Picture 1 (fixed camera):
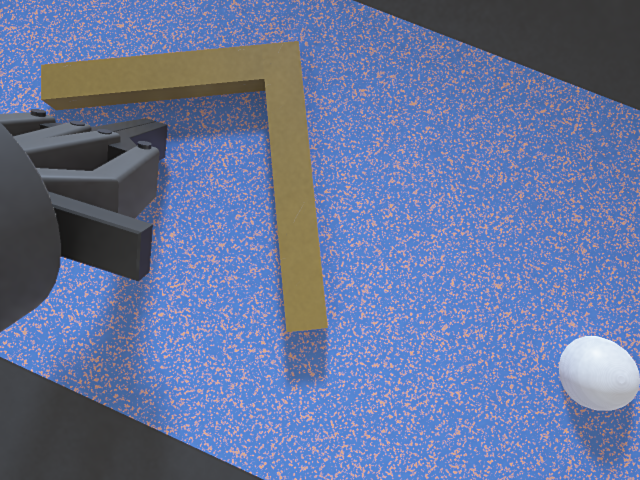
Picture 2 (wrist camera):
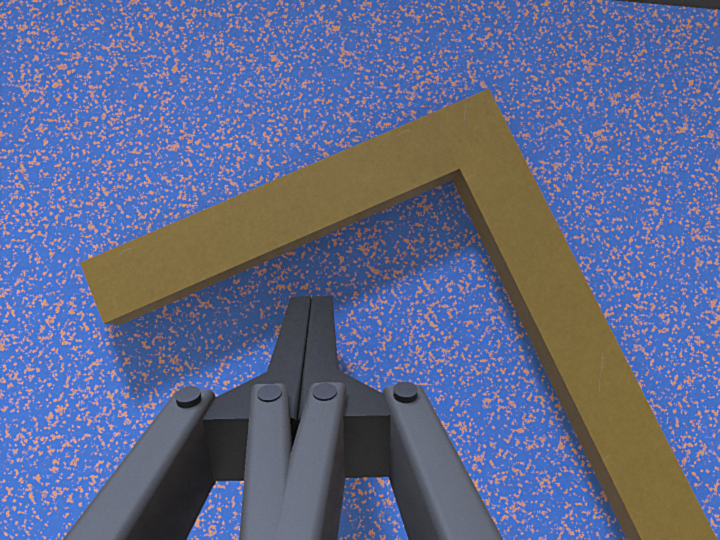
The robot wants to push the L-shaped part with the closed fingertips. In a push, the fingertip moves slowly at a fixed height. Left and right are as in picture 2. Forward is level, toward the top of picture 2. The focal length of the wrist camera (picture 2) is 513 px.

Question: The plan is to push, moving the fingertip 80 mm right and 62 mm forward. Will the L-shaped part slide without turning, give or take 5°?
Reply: No
